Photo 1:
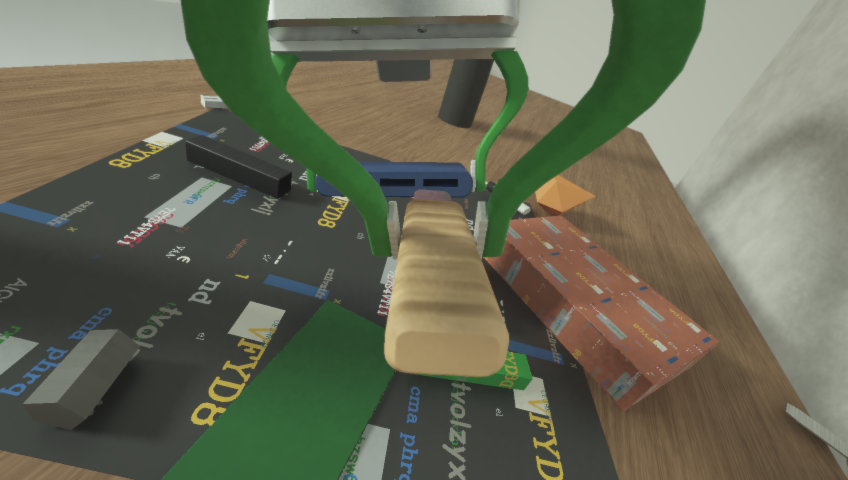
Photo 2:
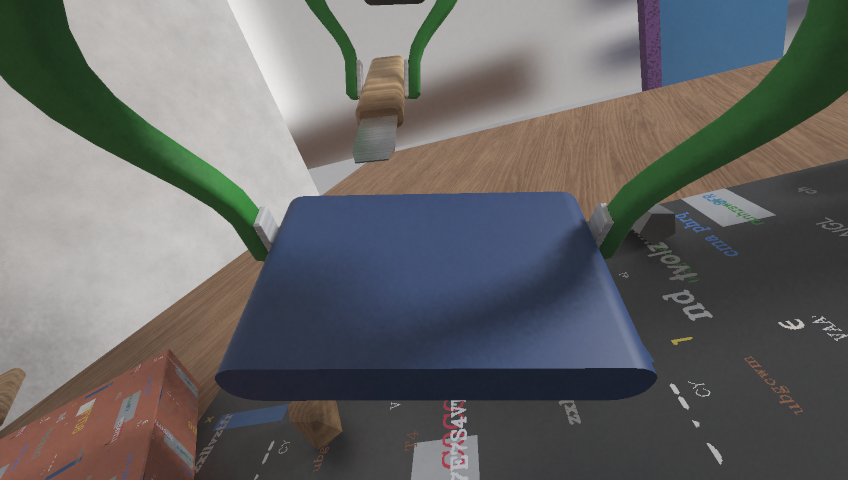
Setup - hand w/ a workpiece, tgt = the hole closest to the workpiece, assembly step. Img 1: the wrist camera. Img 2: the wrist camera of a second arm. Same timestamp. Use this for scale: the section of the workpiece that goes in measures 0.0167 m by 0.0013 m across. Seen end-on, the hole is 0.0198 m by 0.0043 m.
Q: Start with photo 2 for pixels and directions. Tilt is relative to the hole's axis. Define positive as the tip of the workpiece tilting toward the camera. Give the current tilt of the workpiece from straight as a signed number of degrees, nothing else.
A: 4
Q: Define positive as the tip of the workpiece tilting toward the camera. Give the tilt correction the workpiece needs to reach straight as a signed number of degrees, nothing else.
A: -4
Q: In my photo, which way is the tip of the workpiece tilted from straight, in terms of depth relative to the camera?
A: Toward the camera
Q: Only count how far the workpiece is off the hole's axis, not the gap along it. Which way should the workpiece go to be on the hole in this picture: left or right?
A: left
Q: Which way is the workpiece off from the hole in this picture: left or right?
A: right
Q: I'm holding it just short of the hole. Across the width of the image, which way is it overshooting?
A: To the right.
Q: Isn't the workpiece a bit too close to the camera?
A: Yes
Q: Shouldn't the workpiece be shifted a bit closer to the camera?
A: No
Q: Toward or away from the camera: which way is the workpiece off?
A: Toward the camera
